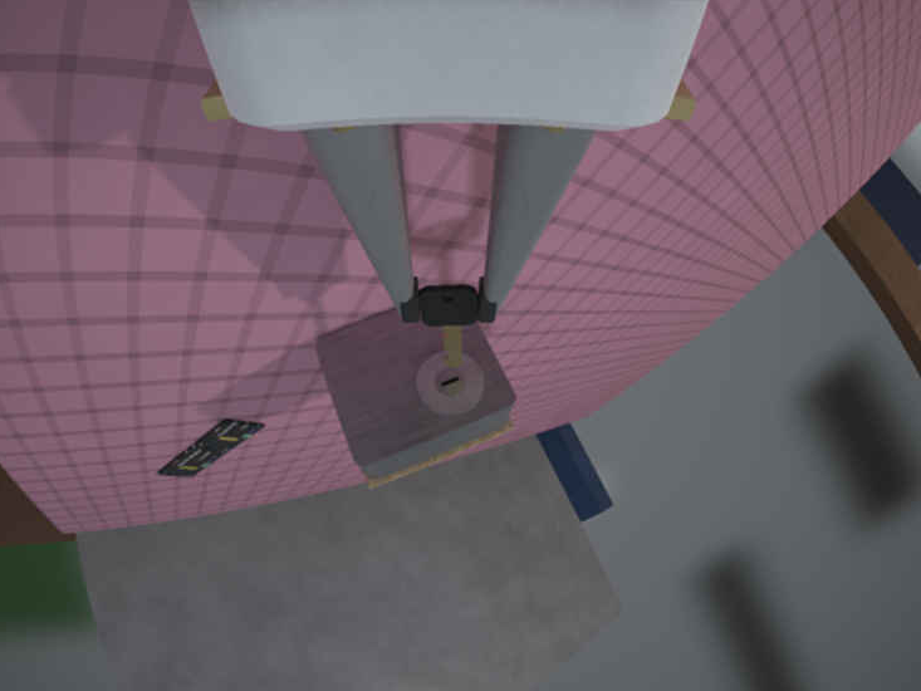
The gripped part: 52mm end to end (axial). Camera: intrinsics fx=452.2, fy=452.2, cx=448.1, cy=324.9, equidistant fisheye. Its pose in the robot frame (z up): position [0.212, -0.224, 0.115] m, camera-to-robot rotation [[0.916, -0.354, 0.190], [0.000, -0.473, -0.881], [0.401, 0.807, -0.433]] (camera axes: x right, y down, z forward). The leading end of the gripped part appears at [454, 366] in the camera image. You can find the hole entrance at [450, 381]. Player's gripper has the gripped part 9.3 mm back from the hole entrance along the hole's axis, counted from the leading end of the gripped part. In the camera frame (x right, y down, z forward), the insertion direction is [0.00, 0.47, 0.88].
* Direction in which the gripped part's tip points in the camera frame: [0.06, 0.58, 0.82]
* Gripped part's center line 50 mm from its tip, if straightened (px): [455, 307]
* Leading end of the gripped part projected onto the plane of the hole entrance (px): [453, 374]
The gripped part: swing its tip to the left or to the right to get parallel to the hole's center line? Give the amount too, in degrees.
Left, 3.4 deg
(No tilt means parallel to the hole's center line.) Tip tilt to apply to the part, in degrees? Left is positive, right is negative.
+3.4°
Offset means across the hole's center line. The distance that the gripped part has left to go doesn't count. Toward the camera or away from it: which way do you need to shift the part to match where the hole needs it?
Toward
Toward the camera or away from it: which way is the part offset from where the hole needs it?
Away
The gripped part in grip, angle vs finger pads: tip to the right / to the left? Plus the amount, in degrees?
Right, 3.2 deg
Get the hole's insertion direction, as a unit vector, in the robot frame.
[0.00, -1.00, 0.00]
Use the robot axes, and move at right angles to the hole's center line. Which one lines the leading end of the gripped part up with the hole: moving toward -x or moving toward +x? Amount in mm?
-x, 2.9 mm
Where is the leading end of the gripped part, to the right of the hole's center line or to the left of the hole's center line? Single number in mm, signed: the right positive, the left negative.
1.5
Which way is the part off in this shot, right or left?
It's off to the right.
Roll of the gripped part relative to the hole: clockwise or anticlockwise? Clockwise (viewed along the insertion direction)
Clockwise
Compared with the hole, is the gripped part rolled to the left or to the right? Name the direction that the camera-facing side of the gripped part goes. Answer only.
Left
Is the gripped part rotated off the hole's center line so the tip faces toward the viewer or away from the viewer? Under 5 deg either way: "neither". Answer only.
Toward
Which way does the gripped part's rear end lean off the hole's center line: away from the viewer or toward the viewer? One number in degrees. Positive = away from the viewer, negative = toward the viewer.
7.0
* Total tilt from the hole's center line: 7.8 deg
